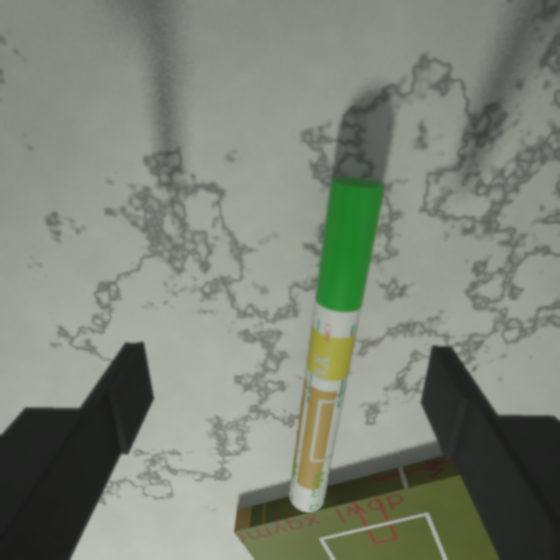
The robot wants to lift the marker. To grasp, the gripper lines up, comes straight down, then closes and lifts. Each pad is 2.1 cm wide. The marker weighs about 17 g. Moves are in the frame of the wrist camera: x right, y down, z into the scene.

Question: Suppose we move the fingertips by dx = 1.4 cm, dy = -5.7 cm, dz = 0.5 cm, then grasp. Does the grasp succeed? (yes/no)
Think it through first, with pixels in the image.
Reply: Open fingertips: (201, 179) and (465, 180)
Their height above the table: 0.7 cm
Way in: clear.
The fingers overlap it by 0.9 cm from their tips.
Width at the pads: 1.5 cm
Once gripped, the pads press on it head-on.
Weight: about 17 g
Center of mass: (327, 370), 6.6 cm horizontally from the middle of where it's gripped
The pads can hold that.
Answer: yes
